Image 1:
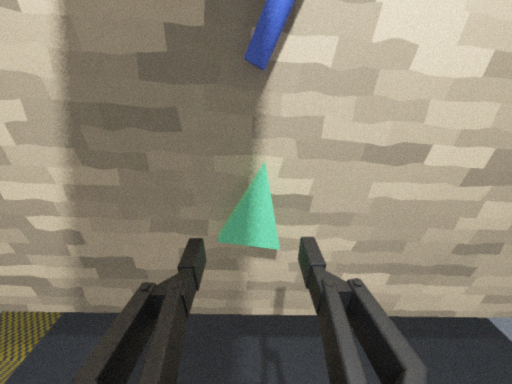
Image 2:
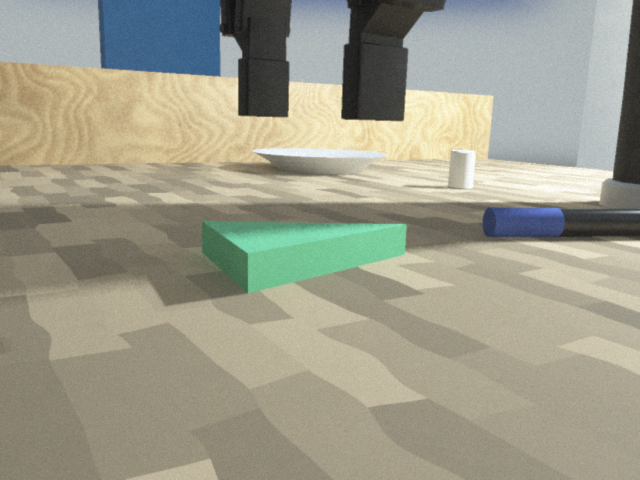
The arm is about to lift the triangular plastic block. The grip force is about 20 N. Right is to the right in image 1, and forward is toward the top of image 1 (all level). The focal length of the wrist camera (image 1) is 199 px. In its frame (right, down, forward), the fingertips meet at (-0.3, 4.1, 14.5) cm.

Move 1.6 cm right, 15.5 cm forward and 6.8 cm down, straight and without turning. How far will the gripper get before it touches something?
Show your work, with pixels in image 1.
Path of the gripper's tip: (252, 248) to (272, 3)
Height above the table: 6.1 cm to -0.7 cm
After 15.2 cm, a finger hits the table at (322, 12).
Answer: About 15.2 cm
